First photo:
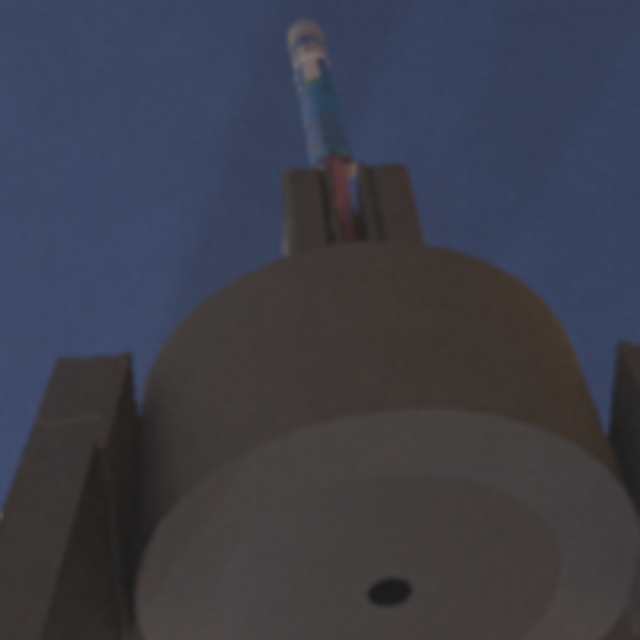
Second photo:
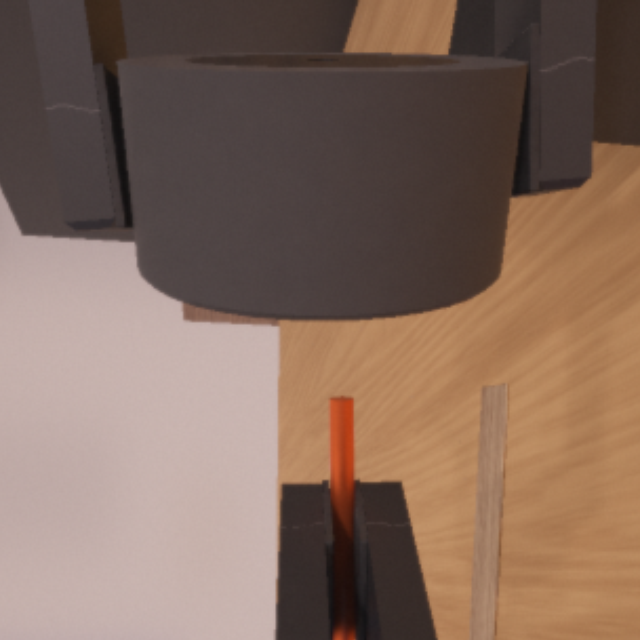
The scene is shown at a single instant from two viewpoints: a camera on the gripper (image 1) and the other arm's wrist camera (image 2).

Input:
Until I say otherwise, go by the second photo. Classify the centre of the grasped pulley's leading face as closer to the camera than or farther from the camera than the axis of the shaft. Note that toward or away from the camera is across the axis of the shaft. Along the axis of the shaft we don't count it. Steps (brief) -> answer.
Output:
The second photo: leading end at (319, 266), shaft at (341, 398)
The first photo: leading end at (359, 413), shaft at (369, 330)
Let g be the gap along the axis, d the offset away from the second photo's camera, and s the offset to the right in the second photo
s ≈ -2.6 mm
In the second photo it looks 15.5 mm out along the axis: 0.98 g + 0.19 d = 15.5
In the first photo it looks 7.7 mm out along the axis: 0.47 g - 0.86 d + 0.19 s = 7.7
Solving: g = 16.0 mm, d = -0.8 mm
Answer: closer
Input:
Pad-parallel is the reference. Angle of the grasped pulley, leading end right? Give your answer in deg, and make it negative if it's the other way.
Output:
-5
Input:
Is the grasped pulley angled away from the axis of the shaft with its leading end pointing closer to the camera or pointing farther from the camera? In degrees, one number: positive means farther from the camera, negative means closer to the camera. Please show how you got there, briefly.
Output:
If it were straight, the grasped pulley would be seen about 88° from end-on
It's seen about 75° from end-on
Its rear end leans 88 - 75 = 13° closer to the camera, so its leading end points farther from the camera
Answer: +13
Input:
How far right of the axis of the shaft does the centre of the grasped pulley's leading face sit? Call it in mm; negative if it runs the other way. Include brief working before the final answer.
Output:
Leading end at (319, 266), shaft at (341, 398)
Gap along the axis ≈ 15.9 mm
Pushed straight on, it lands at (321, 400)
Its miss has a component of 20.5 px left
Scale that way ≈ 8.04 px/mm
Offset = 20.5 / 8.04 = 2.5 mm
Answer: -2.5
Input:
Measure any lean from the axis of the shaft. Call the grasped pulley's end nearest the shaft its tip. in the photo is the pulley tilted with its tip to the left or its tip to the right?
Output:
left
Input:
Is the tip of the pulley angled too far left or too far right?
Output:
Too far left
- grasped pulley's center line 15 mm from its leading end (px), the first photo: (379, 533)
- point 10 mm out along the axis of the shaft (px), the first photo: (379, 375)
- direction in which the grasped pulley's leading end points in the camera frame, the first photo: [-0.08, -0.66, 0.75]
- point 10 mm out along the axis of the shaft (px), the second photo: (340, 316)
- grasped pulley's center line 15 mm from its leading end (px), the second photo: (320, 127)
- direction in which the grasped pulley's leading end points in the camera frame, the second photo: [0.00, 0.86, 0.51]
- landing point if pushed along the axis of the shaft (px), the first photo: (345, 336)
